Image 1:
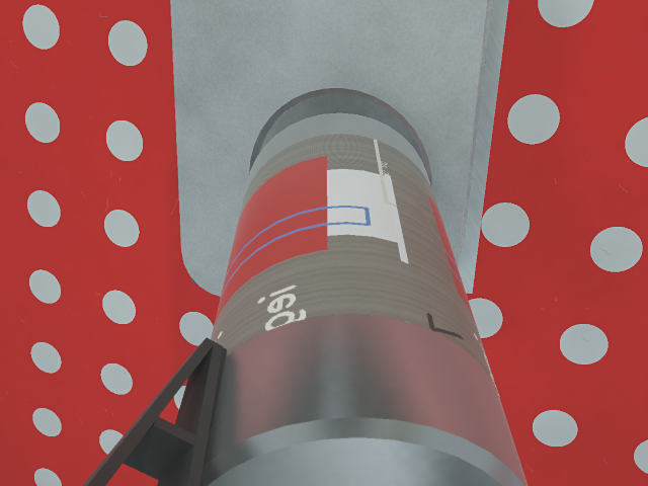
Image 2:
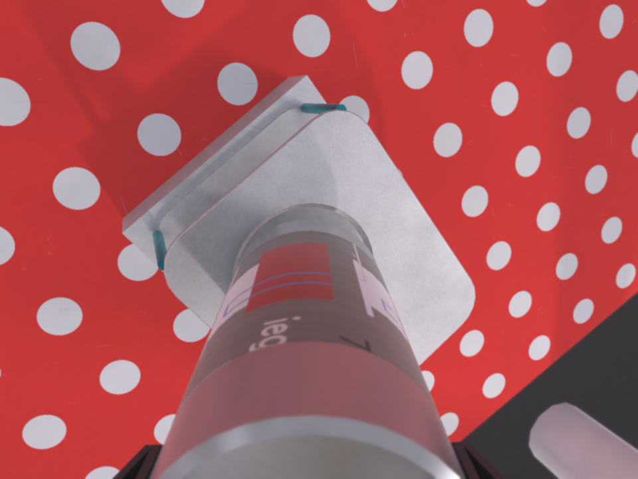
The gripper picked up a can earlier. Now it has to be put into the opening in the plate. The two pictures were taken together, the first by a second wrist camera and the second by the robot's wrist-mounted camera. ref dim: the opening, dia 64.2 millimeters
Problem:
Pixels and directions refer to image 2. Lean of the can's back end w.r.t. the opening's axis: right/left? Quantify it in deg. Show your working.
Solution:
Leading end at [308, 289]
50 mm back along its center line: [308, 346]
If it were straight, that would be at [357, 341]
The difference has a component of 46.7 px left
At about 2.83 px/mm, that's 46.7 / 2.83 = 16.5 mm
Its back end leans asin(16.5 / 50) = 19° that way, so its leading end points right
Answer: 19 deg left
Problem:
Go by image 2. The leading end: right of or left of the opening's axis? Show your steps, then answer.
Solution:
Leading end at [308, 289], opening at [306, 277]
Gap along the axis ≈ 12.3 mm
Pushed straight in, it lands at [299, 279]
Its miss has a component of 7.6 px left
Scale that way ≈ 2.12 px/mm
Offset = 7.6 / 2.12 = 3.6 mm
Answer: Left
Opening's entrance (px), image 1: [337, 184]
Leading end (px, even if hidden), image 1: [337, 198]
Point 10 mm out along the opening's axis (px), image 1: [330, 190]
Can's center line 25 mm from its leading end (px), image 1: [339, 235]
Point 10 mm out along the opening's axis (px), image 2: [314, 284]
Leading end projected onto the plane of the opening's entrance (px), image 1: [345, 189]
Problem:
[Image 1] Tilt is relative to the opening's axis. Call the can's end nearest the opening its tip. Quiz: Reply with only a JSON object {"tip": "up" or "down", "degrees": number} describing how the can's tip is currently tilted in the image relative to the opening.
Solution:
{"tip": "up", "degrees": 12}
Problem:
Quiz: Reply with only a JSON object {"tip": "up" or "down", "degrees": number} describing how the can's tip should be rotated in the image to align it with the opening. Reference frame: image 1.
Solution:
{"tip": "down", "degrees": 12}
